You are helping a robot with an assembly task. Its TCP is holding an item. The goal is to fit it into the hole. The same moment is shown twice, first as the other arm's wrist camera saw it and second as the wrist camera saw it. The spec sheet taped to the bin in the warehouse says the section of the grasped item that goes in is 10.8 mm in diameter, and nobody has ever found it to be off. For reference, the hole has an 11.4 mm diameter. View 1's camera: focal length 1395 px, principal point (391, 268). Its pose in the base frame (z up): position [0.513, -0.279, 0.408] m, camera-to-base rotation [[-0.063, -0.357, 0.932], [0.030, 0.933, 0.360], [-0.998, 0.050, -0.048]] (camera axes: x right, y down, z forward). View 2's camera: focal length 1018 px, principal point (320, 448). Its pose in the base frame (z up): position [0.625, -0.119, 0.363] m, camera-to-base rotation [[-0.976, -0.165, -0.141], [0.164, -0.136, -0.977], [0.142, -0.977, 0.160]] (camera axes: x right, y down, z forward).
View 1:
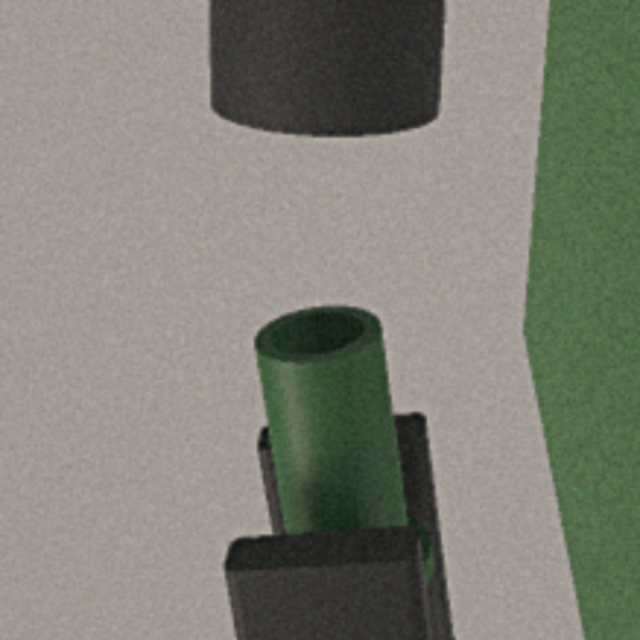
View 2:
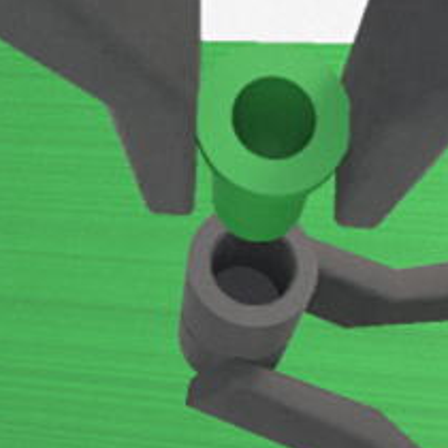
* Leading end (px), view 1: (317, 333)
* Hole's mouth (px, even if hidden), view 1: (325, 106)
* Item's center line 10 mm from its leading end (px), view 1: (333, 436)
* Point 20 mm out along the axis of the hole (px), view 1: (319, 341)
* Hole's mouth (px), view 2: (253, 264)
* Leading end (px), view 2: (258, 195)
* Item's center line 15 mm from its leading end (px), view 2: (267, 151)
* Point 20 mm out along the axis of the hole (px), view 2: (272, 199)
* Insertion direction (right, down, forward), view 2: [-0.17, 0.21, 0.96]
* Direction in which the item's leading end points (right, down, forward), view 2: [-0.12, 0.06, 0.99]
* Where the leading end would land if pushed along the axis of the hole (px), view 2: (241, 261)
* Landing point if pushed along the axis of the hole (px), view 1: (323, 101)
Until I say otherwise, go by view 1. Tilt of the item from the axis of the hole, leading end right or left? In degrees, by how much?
9 degrees left
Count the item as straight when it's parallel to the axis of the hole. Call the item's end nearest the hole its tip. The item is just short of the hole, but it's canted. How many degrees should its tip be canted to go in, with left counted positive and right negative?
-9°
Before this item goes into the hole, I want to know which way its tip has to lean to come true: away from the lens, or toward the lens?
Away from the lens
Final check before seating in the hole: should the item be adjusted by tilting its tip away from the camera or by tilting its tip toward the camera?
It should be adjusted by tilting its tip 2° away from the camera.
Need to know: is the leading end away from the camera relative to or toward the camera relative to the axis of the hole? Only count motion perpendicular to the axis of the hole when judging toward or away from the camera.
Away
